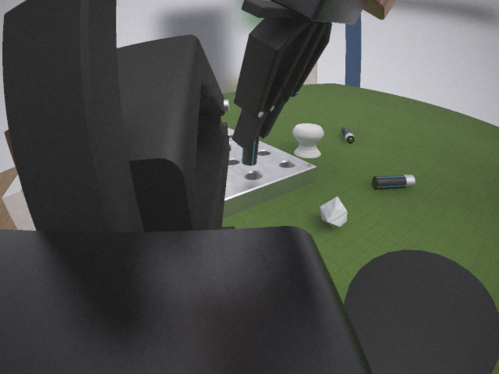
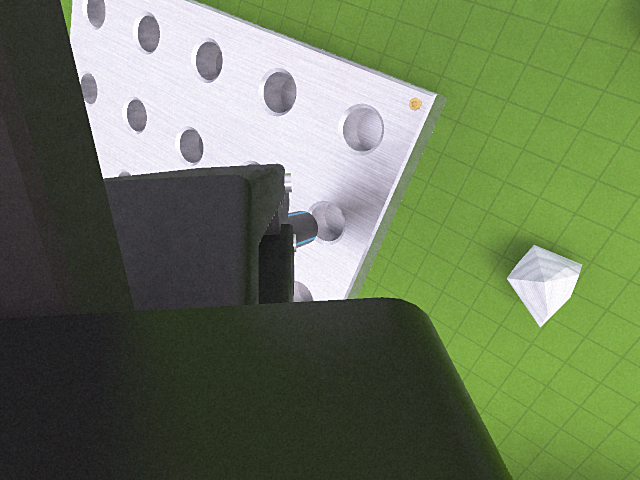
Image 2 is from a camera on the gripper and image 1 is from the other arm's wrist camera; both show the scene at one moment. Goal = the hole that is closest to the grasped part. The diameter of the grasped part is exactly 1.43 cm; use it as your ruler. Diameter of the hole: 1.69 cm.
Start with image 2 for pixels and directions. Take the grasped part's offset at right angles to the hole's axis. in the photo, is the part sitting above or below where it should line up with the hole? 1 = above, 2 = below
1

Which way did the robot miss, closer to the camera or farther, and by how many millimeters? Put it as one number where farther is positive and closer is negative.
+3.8 mm

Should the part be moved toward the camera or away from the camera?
toward the camera

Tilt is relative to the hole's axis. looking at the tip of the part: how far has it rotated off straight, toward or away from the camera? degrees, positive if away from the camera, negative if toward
+7°

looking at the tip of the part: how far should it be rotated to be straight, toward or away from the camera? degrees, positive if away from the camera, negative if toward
-7°
